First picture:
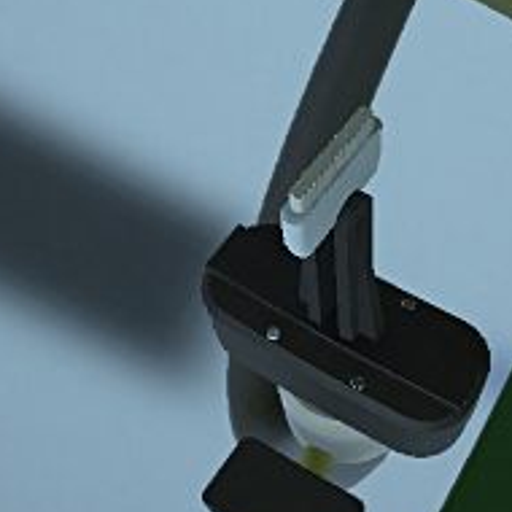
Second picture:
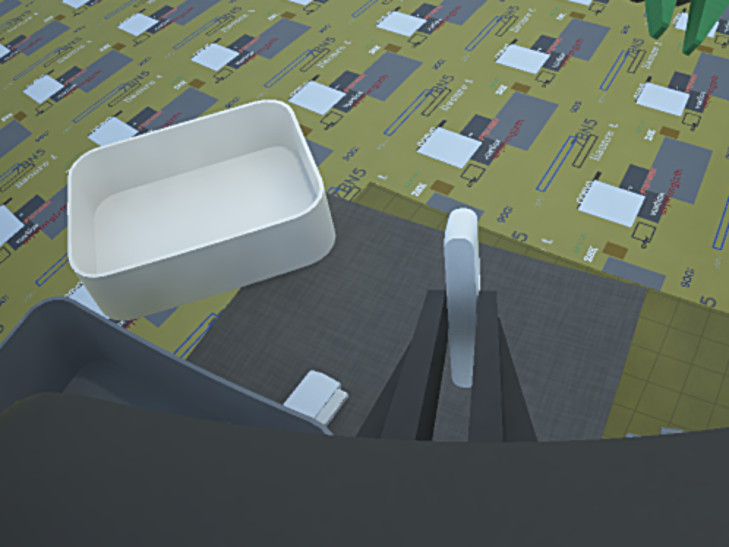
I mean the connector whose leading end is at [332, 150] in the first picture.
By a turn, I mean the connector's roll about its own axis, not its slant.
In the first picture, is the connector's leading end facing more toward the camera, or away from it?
Toward
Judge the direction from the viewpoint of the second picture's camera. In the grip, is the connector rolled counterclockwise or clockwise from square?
Counterclockwise
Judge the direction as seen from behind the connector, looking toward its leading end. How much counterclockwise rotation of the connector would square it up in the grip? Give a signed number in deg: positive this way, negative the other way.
-2
